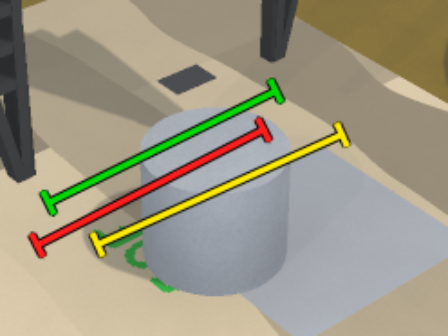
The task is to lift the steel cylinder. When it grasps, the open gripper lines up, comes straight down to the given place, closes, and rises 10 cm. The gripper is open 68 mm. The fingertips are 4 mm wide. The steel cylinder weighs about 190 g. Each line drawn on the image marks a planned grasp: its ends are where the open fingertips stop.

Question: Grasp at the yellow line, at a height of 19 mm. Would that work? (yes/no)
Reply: yes
